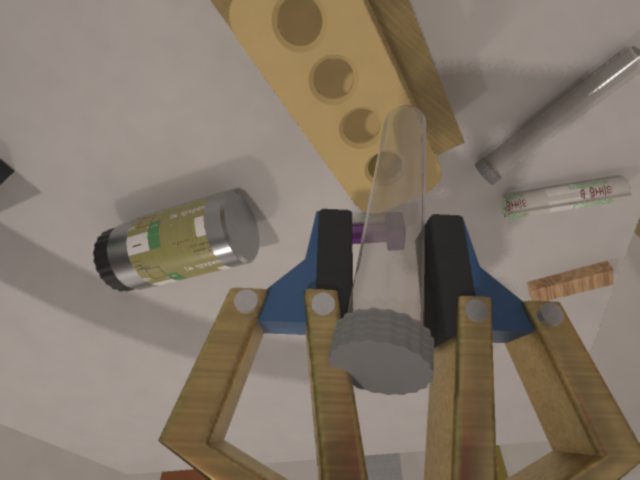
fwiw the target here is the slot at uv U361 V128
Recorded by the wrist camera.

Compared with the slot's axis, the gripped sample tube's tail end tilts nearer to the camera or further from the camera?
Nearer
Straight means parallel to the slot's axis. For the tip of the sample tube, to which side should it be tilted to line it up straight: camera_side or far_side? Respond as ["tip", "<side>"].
["tip", "camera_side"]
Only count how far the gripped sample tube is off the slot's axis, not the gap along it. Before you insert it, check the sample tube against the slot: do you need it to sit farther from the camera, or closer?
Farther
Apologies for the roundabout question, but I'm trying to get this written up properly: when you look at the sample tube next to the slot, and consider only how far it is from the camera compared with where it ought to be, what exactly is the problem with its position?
It's too close to the camera
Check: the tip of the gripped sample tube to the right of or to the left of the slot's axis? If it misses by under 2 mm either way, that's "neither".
Right
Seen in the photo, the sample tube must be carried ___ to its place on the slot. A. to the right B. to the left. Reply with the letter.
B
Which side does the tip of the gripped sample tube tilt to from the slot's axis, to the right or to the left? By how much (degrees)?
10° right
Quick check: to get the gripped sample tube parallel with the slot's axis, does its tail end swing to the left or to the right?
Right
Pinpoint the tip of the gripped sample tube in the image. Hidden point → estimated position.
(404,124)
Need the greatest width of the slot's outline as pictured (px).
38
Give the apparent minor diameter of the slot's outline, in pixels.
34
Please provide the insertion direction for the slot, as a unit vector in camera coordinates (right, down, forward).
[0.02, -0.70, 0.71]
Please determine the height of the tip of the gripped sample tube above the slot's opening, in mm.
18
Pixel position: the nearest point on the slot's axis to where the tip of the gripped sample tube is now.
(365,152)
